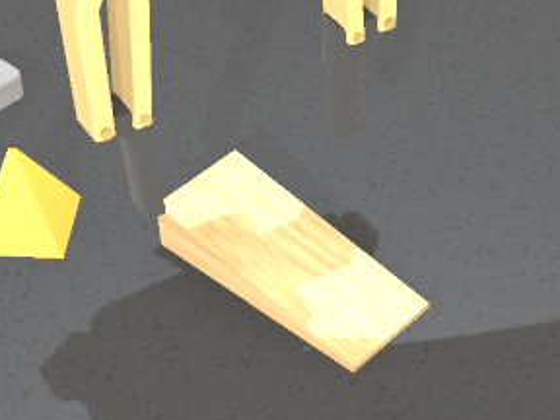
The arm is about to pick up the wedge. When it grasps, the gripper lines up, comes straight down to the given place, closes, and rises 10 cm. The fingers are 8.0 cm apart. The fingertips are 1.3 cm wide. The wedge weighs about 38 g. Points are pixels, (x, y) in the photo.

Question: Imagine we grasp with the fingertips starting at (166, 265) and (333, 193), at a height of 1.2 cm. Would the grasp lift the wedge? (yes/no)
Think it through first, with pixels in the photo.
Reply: Way in: clear.
The fingers overlap it by 0.8 cm from their tips.
Width at the pads: 5.0 cm
Once gripped, the pads press on it about 15° from head-on.
Weight: about 38 g
Center of mass: (266, 246), 1.0 cm horizontally from the middle of where it's gripped
The pads can hold that.
Answer: yes
